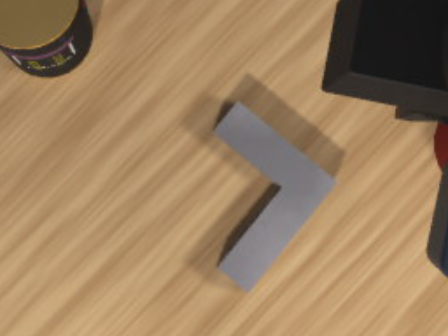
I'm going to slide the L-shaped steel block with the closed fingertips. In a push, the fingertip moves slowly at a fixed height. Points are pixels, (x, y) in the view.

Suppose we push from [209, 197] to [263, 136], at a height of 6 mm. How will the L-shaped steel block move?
It slides, and turns clockwise by about 25° (seen from above).
